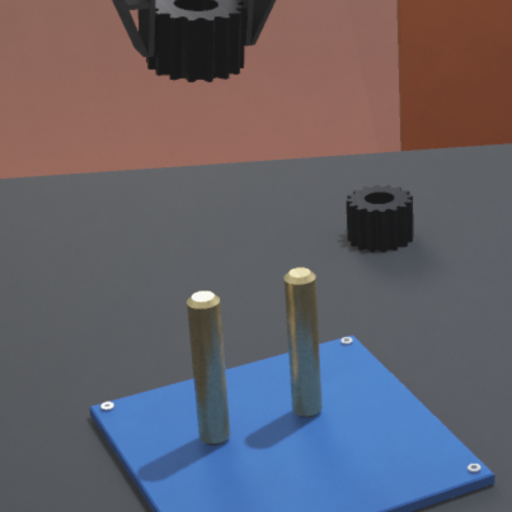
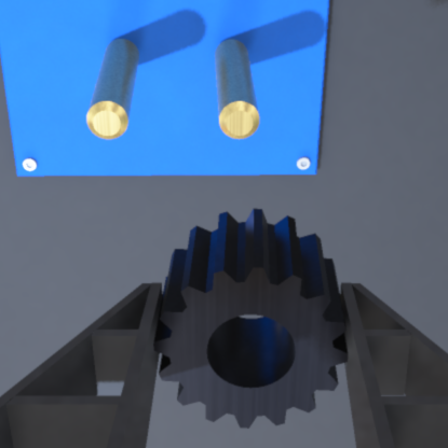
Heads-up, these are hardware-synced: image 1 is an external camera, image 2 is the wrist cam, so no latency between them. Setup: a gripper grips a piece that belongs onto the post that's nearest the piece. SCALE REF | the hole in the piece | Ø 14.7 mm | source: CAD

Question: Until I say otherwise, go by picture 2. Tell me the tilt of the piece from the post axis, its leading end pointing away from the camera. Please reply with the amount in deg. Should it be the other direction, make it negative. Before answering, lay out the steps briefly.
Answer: If it were straight, the piece would be seen about 35° from end-on
It's seen about 30° from end-on
Its rear end leans 35 - 30 = 5° closer to the camera, so its leading end points farther from the camera
Answer: +5
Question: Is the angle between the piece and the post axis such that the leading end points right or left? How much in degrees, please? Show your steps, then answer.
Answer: Leading end at (251, 285)
20 mm back along its center line: (251, 346)
If it were straight, that would be at (258, 353)
The difference has a component of 6.6 px left
At about 5.99 px/mm, that's 6.6 / 5.99 = 1.1 mm
Its rear end leans asin(1.1 / 20) = 3° that way, so its leading end points right
Answer: 3° right
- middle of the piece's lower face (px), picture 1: (195, 64)
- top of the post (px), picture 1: (202, 296)
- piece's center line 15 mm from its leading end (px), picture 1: (195, 22)
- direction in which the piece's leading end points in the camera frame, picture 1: [-0.11, 0.90, 0.42]
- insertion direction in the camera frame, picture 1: [-0.02, 0.92, 0.40]
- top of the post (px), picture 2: (239, 123)
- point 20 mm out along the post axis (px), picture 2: (243, 153)
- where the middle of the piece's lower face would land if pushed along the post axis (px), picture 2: (231, 105)
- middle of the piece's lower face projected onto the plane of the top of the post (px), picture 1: (214, 300)
